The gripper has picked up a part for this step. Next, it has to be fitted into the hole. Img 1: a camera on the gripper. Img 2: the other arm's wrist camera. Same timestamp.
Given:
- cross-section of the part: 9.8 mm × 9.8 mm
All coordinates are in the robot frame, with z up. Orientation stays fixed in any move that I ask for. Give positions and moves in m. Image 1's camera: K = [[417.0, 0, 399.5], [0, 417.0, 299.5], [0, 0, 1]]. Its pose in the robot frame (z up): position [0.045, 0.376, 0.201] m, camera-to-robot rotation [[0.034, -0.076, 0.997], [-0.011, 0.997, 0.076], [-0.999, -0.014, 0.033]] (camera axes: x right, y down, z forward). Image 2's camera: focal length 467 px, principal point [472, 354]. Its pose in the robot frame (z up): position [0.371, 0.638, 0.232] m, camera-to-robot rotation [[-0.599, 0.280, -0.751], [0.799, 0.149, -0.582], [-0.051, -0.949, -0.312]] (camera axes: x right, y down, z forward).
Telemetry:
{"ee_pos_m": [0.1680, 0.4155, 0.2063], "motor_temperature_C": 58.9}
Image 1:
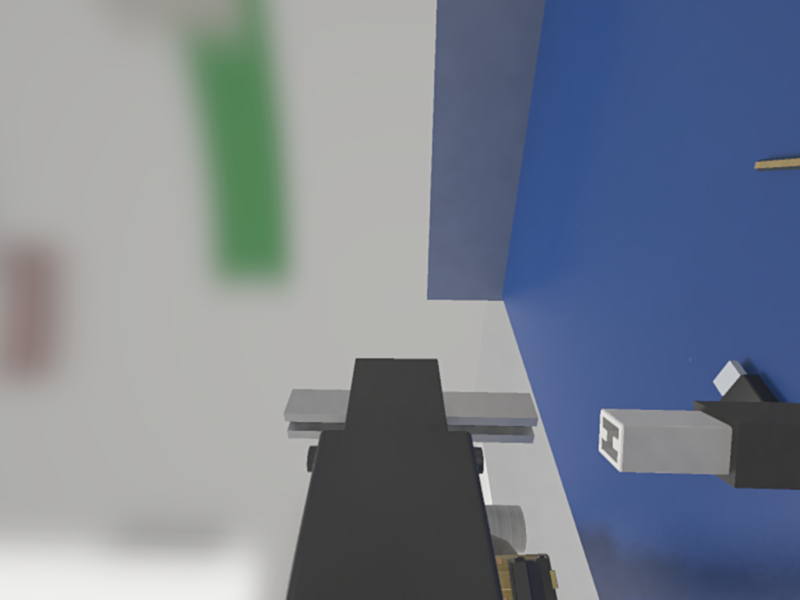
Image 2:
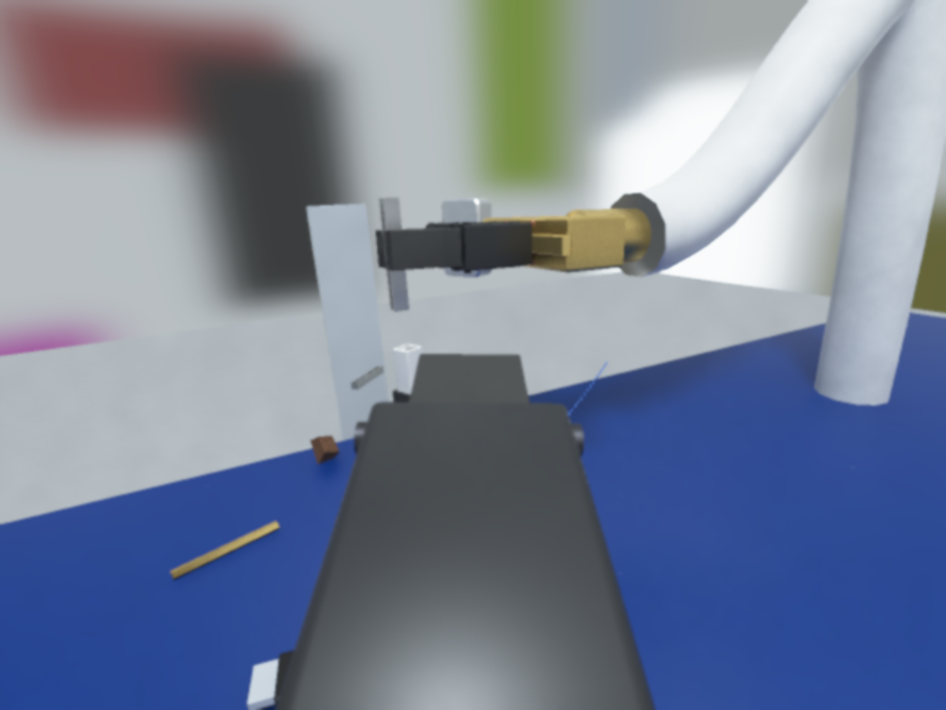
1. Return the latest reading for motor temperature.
58.9 C

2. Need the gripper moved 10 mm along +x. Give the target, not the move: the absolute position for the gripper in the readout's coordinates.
[0.1780, 0.4155, 0.2063]
